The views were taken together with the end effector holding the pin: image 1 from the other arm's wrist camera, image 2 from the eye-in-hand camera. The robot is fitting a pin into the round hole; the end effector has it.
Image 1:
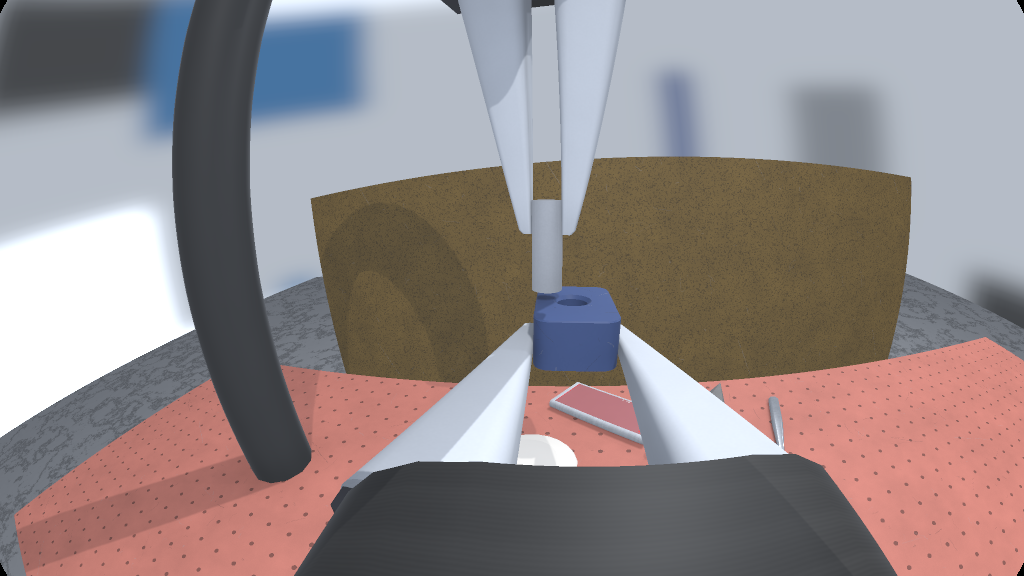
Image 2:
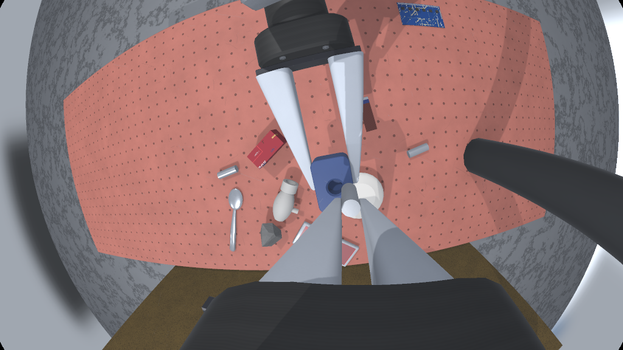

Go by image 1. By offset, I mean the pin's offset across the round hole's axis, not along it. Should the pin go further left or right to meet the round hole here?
right

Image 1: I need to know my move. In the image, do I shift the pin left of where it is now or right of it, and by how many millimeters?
Right of it, 11 mm

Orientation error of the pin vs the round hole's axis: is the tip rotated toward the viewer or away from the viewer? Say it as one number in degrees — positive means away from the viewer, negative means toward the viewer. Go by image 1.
0

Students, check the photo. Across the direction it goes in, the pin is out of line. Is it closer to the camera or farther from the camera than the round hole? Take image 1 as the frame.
Farther

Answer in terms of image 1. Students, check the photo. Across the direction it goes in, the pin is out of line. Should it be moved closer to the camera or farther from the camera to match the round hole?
Closer

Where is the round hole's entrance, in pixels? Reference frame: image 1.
(572, 300)

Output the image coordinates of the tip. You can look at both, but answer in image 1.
(546, 289)

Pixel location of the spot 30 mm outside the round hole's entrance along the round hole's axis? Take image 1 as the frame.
(574, 228)

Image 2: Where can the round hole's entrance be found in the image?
(335, 187)

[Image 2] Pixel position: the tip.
(348, 190)

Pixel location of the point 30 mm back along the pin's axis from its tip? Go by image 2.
(350, 204)

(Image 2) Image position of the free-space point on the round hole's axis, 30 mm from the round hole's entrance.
(334, 200)

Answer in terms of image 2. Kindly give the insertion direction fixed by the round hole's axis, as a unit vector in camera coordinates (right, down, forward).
[0.12, -0.26, 0.96]

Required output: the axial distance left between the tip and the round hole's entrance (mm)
4 mm

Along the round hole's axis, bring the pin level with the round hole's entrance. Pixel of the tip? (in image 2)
(348, 188)

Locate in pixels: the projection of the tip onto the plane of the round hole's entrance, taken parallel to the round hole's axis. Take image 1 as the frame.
(546, 297)
